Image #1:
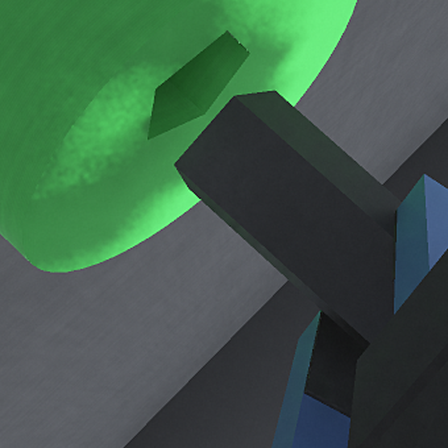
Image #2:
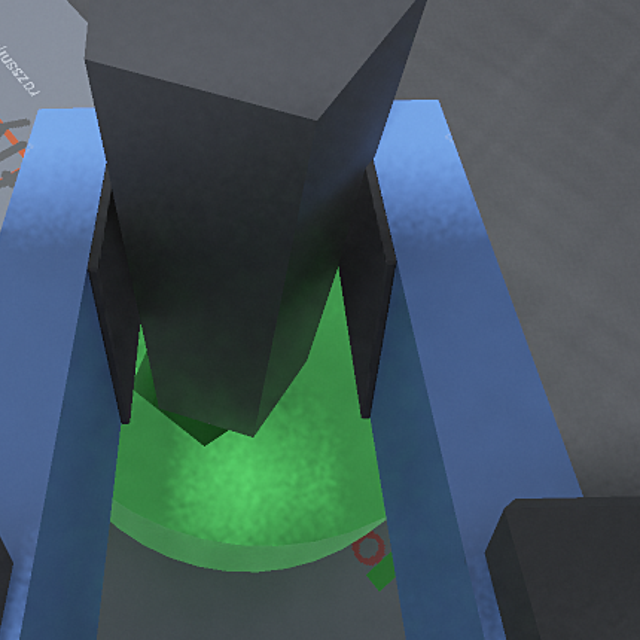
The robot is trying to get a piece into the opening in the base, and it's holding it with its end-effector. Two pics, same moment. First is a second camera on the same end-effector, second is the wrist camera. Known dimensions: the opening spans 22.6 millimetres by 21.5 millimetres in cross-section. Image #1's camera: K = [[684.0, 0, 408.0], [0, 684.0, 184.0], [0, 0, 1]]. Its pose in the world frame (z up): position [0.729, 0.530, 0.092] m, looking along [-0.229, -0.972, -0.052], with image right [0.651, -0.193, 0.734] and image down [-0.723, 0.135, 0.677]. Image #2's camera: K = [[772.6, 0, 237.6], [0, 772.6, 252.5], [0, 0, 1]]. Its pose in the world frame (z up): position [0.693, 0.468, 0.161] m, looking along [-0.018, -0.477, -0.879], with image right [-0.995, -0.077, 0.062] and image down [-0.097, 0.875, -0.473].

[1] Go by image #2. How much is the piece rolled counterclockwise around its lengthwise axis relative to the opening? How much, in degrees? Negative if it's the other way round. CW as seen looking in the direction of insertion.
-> 21
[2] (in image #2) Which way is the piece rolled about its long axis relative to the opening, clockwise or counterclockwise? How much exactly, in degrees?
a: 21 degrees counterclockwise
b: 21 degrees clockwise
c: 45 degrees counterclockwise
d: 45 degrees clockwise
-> a
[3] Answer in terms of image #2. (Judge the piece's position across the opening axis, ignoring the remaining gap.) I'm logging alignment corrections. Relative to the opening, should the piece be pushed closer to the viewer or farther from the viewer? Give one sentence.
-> It should be pushed farther from the viewer.
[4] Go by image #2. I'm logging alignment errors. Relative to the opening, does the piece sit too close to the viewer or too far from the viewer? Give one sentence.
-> It sits too close to the viewer.
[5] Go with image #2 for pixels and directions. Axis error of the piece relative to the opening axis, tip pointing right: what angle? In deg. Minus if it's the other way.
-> 2
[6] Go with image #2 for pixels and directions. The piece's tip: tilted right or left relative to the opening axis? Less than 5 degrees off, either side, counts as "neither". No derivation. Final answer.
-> neither
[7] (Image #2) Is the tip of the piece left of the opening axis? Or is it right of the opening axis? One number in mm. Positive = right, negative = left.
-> 2.5
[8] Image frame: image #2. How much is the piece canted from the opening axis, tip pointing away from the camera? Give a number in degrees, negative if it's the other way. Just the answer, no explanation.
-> 1
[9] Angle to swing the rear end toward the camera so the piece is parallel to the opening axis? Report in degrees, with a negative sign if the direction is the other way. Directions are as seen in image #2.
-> -1
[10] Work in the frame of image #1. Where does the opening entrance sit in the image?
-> (198, 86)
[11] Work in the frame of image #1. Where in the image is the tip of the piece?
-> (224, 137)
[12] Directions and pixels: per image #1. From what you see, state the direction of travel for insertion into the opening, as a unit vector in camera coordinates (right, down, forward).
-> [-0.73, -0.68, 0.05]
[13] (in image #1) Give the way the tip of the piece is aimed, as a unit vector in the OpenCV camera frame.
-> [-0.75, -0.66, 0.08]
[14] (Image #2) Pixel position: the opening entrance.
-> (208, 367)
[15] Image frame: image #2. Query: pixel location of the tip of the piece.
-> (226, 360)
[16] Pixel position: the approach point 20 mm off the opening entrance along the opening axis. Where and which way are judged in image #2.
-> (212, 313)
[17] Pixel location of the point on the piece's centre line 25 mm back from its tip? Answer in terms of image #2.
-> (230, 285)
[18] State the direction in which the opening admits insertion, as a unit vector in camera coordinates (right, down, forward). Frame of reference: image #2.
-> [-0.06, 0.47, 0.88]
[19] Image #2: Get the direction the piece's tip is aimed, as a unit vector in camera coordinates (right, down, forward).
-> [-0.03, 0.46, 0.89]
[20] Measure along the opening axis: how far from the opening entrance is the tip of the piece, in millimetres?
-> 9.2 mm
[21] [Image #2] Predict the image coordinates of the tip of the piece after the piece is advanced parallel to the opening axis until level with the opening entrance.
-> (223, 382)
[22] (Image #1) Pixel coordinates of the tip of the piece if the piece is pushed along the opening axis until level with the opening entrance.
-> (182, 97)
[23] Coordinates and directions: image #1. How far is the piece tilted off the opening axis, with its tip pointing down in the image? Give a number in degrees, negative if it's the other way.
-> 1
